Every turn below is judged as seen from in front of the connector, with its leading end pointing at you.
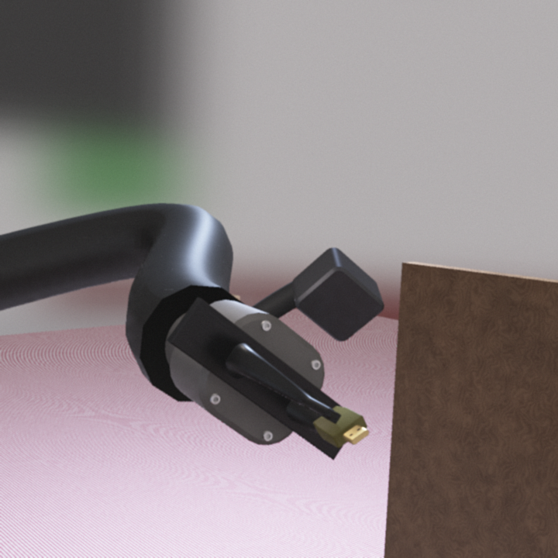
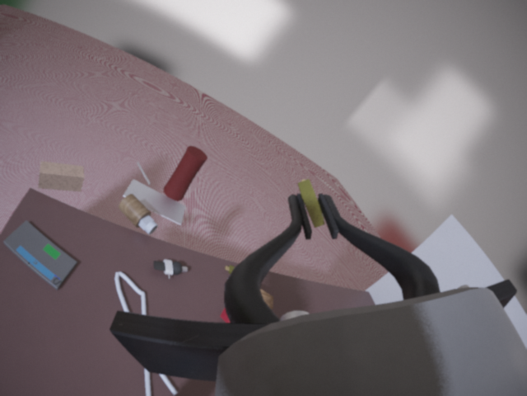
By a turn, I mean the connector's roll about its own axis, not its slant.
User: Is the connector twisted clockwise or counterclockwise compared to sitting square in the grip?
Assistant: clockwise
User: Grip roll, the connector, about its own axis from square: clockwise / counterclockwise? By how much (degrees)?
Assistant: clockwise, 25 degrees
